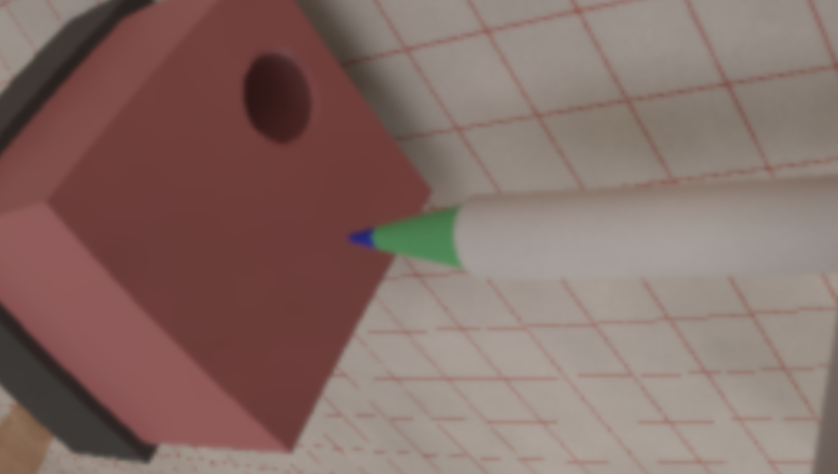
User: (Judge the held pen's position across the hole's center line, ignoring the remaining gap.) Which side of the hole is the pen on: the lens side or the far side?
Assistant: the far side

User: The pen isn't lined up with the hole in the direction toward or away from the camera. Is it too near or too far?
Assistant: Too far

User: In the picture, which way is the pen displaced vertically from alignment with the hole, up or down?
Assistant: Down

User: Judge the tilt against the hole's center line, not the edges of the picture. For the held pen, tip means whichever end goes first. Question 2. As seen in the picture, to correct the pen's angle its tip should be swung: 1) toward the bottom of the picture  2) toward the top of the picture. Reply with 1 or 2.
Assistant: 1

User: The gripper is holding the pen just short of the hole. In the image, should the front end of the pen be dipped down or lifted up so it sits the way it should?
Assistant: down

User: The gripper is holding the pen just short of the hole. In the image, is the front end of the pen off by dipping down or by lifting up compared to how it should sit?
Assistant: up

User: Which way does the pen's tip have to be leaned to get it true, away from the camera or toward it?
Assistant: Away
